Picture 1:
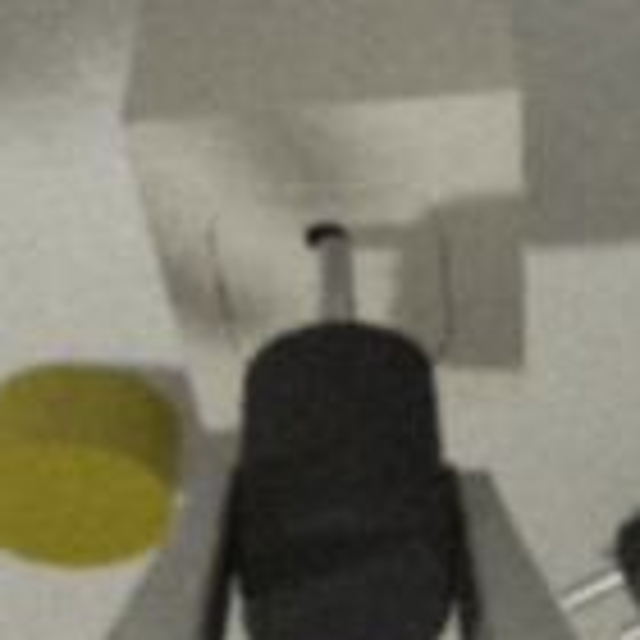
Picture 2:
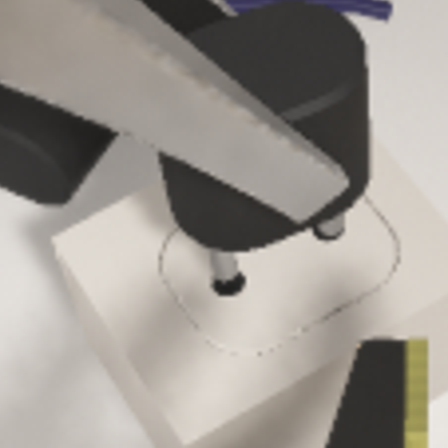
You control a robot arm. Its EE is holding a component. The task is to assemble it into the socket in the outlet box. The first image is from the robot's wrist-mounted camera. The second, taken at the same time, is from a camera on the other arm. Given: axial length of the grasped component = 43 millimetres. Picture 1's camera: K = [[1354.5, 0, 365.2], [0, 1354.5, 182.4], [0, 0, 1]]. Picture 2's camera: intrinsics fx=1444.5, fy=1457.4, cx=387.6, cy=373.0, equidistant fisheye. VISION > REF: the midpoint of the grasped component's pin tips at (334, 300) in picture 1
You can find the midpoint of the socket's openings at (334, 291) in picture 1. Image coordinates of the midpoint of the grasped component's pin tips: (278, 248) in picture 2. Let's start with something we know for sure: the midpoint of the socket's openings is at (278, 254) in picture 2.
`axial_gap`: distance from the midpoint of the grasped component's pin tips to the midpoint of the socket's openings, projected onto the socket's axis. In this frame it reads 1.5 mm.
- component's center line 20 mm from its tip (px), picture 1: (339, 426)
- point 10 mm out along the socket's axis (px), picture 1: (333, 350)
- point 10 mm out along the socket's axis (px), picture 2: (274, 218)
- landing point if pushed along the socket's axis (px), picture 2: (279, 253)
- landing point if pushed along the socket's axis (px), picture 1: (334, 291)
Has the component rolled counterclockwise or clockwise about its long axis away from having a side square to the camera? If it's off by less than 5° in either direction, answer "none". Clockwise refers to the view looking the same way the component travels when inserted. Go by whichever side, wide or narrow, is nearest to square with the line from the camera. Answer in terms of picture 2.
counterclockwise
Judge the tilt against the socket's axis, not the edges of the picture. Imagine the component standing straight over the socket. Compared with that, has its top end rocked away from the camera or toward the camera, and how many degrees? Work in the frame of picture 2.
Away from the camera, 2 degrees.
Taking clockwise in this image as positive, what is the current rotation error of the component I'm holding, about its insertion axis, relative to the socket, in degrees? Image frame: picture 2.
+6°
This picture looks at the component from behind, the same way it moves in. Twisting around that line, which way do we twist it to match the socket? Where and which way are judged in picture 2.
Counterclockwise.
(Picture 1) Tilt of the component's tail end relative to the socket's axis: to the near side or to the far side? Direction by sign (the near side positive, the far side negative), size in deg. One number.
0
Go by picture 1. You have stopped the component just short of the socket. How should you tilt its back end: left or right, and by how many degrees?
Left, 2°
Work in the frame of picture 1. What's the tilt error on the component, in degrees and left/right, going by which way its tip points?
2° left
